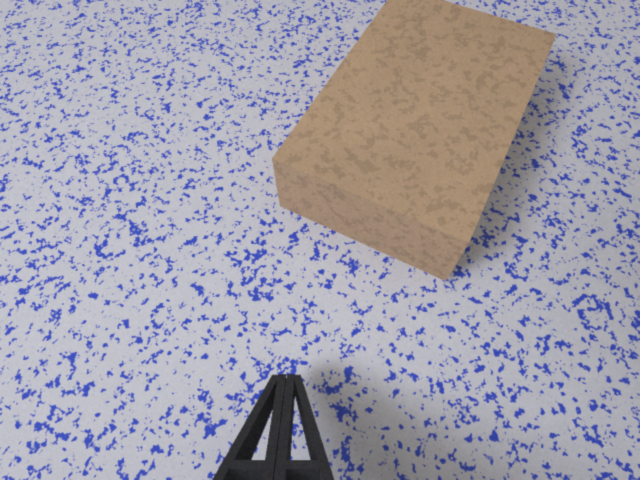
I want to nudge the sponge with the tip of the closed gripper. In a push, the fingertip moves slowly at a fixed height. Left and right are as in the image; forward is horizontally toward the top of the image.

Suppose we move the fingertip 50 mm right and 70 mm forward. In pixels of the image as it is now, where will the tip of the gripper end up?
[442, 165]

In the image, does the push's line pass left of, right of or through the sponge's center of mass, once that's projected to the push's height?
Right of it

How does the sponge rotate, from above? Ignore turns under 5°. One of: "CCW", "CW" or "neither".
CCW
